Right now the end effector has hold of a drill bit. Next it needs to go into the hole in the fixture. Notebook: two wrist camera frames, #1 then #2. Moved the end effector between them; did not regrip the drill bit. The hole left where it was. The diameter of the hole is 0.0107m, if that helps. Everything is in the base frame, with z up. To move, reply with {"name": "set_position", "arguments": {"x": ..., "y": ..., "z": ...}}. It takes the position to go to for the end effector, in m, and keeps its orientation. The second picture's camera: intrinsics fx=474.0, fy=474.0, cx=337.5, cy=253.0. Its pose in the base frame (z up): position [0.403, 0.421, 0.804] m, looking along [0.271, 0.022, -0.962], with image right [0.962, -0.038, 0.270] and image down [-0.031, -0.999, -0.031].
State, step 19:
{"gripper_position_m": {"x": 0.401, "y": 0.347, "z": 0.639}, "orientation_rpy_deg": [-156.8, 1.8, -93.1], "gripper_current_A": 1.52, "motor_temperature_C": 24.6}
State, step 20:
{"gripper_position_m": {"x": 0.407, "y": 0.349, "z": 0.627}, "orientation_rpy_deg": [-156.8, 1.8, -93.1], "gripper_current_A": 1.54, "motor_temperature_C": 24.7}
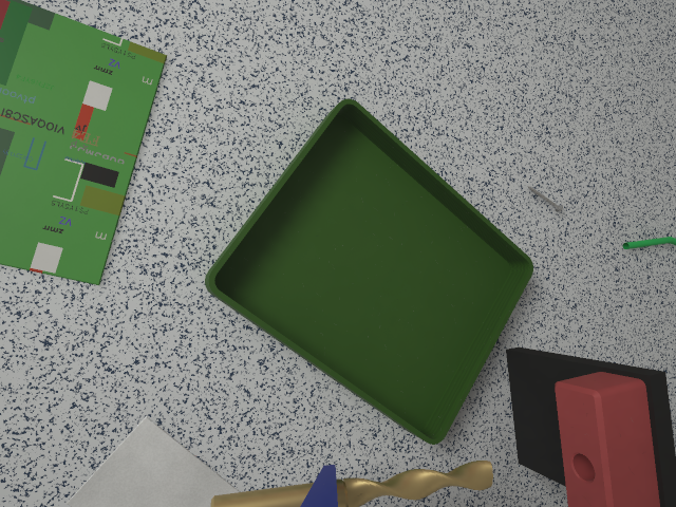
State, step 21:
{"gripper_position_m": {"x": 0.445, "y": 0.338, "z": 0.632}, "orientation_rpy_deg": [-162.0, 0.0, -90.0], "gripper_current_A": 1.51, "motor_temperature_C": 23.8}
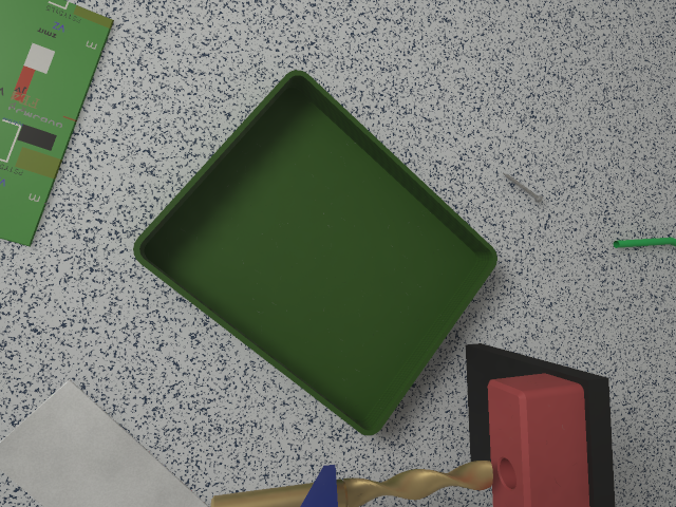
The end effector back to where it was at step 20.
{"name": "set_position", "arguments": {"x": 0.407, "y": 0.349, "z": 0.627}}
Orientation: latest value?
[-162.0, 0.0, -90.0]
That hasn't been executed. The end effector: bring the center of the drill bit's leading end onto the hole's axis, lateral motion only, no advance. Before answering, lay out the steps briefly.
Now at {"x": 0.445, "y": 0.338, "z": 0.632}
Move by {"x": 0.000, "y": 0.000, "z": 0.003}
x: 0.445 + 0.000 = 0.445
y: 0.338 + 0.000 = 0.338
z: 0.632 + 0.003 = 0.635
Answer: {"name": "set_position", "arguments": {"x": 0.445, "y": 0.338, "z": 0.635}}
